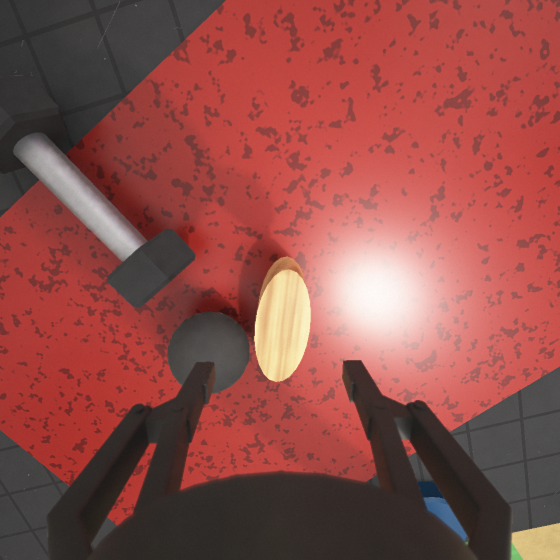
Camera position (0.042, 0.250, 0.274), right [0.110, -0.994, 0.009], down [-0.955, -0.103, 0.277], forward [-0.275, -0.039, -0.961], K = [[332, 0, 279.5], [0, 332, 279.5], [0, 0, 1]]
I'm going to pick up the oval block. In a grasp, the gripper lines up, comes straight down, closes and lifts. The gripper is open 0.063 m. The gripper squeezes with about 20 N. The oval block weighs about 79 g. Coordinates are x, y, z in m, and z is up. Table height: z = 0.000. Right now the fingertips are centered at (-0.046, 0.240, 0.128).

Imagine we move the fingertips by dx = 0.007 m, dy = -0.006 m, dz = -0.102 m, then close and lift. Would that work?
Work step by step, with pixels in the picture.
Open fingertips: (246, 293) and (327, 292)
Their height above the table: 0.027 m
Way in: clear.
The fingers overlap it by 0.018 m from their tips.
Width at the pads: 0.037 m
Once gripped, the pads press on it about 10° from head-on.
Weight: about 79 g
Center of mass: (281, 317), 0.022 m horizontally from the middle of where it's gripped
The pads can hold that.
Answer: Yes.

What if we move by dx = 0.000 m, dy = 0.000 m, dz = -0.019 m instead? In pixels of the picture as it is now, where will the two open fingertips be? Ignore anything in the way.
(221, 352) and (335, 351)

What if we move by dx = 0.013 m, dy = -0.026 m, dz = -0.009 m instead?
(270, 344) and (392, 342)
